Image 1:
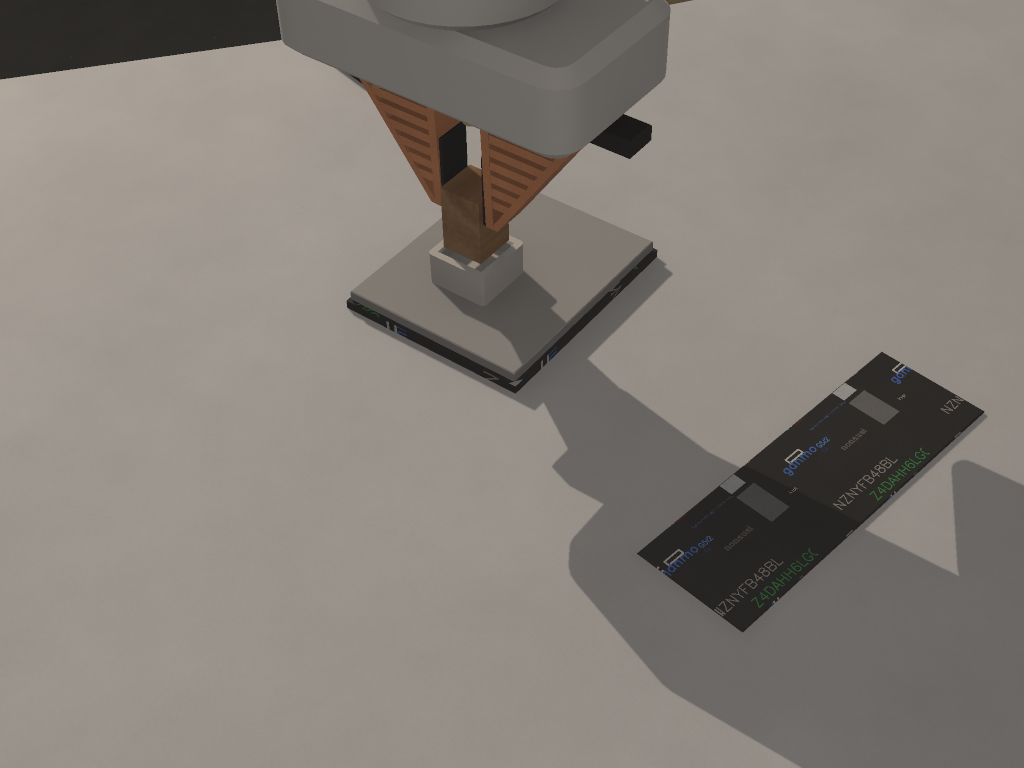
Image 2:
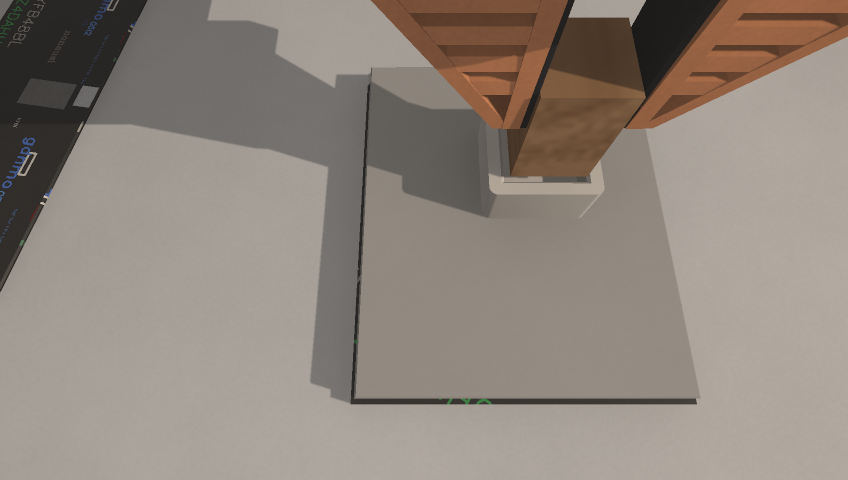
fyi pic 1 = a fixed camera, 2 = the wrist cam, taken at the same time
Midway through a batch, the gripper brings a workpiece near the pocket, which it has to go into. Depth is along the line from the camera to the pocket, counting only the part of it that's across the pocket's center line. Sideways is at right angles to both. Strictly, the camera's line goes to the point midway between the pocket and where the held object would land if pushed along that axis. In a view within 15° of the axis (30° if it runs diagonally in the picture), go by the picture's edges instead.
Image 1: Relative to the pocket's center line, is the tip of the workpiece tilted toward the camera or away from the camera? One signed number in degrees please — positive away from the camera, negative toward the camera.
0
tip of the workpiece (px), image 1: (476, 243)
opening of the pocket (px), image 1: (476, 247)
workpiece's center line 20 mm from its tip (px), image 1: (474, 194)
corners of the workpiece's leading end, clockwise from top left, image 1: (443, 246), (472, 223), (509, 240), (480, 264)
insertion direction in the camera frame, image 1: [0.02, 0.71, 0.70]
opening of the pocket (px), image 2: (542, 144)
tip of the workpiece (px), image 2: (545, 143)
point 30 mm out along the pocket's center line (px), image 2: (596, 29)
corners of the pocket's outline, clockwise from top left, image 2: (499, 110), (577, 110), (587, 180), (504, 180)
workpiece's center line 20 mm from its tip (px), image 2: (577, 75)
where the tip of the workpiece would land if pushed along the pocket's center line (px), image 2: (543, 146)
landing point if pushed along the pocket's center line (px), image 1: (476, 246)
